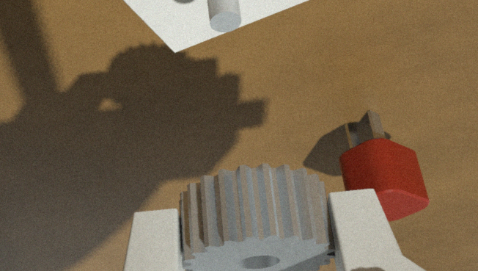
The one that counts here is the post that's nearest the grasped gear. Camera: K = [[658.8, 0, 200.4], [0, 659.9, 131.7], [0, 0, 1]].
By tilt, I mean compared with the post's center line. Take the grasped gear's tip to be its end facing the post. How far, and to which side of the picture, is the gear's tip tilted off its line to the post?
1.5° to the right

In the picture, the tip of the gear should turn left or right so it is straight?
left

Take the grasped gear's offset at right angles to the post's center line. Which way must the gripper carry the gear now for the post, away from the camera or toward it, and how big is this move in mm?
Toward the camera, 7 mm.

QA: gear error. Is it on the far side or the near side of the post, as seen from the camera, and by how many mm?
Far side, 7 mm
